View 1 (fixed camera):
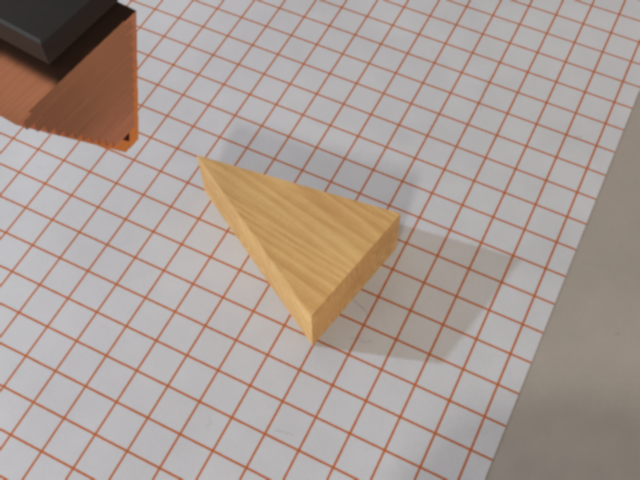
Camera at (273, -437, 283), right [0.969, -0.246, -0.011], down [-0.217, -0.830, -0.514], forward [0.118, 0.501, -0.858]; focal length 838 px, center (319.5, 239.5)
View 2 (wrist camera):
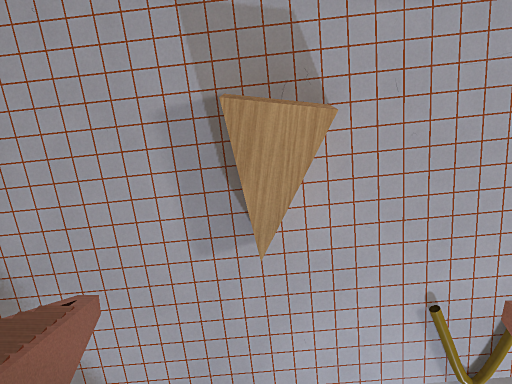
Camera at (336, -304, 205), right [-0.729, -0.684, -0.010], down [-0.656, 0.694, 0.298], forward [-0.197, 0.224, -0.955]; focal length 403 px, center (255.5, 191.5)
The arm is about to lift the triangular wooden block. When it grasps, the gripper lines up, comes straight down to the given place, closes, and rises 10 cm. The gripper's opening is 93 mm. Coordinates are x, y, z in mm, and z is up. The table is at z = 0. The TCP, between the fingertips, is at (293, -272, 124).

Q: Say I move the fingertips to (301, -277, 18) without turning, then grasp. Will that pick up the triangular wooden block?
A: Yes
